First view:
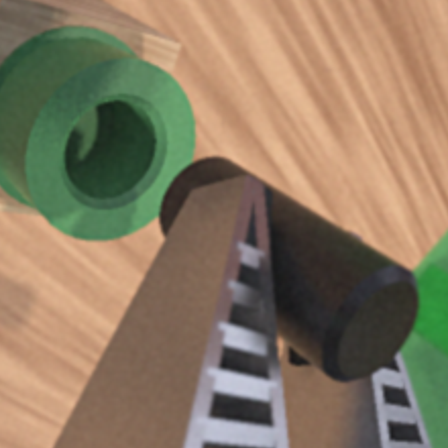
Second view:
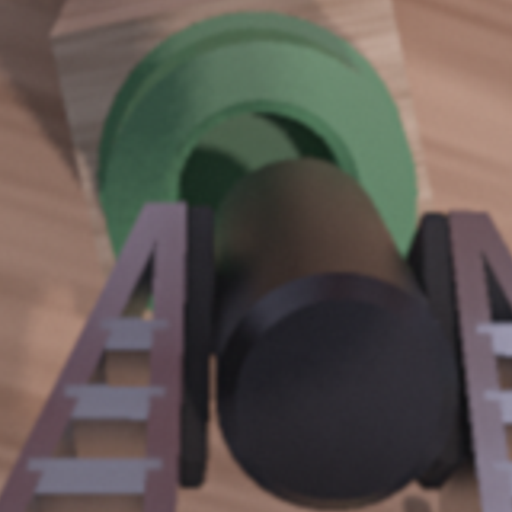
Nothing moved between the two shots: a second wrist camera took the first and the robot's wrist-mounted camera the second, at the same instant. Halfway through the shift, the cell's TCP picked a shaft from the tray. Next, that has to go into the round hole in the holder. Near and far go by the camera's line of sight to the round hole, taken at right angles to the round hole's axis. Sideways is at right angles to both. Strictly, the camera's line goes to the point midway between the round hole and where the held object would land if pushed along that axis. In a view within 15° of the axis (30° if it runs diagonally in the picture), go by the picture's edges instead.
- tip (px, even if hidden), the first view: x=200, y=201
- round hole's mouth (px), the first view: x=115, y=153
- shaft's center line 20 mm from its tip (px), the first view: x=280, y=260
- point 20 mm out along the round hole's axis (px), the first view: x=174, y=193
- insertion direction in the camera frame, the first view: [-0.64, -0.30, 0.71]
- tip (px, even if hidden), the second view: x=295, y=241
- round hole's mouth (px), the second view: x=262, y=198
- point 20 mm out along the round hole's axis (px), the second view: x=273, y=240
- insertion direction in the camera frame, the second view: [-0.08, -0.03, 1.00]
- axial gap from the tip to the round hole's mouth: 24.2 mm
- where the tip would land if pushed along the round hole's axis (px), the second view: x=279, y=190
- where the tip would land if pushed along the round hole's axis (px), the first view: x=125, y=152
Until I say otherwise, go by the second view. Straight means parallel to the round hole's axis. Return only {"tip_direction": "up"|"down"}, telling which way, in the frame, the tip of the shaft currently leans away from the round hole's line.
{"tip_direction": "up"}
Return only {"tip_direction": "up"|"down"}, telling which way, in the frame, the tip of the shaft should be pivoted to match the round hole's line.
{"tip_direction": "down"}
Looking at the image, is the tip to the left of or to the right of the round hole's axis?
right
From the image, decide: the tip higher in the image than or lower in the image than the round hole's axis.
higher
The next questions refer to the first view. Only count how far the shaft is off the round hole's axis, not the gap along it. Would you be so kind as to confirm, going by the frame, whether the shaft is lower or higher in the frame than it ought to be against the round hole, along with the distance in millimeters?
Higher, 1.1 mm
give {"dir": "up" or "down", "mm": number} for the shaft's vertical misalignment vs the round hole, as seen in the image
{"dir": "up", "mm": 1.1}
